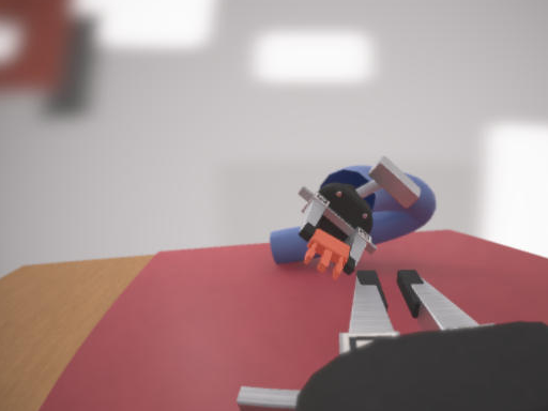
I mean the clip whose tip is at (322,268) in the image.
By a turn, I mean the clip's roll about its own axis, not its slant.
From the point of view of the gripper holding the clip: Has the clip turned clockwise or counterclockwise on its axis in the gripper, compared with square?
clockwise
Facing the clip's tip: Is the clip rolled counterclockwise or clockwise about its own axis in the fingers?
counterclockwise
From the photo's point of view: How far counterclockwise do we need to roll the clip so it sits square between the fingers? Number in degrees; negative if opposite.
-10
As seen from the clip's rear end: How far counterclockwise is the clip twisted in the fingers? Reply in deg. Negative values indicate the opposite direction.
-10
